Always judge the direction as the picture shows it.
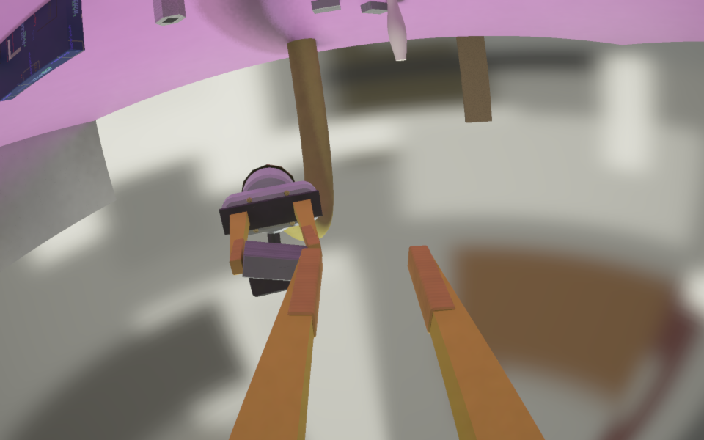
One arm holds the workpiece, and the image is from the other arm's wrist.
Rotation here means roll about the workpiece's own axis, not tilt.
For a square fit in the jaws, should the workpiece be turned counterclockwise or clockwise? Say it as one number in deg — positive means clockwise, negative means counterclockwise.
-17.2

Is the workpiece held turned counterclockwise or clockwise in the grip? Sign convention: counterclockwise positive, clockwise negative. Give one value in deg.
-17.2
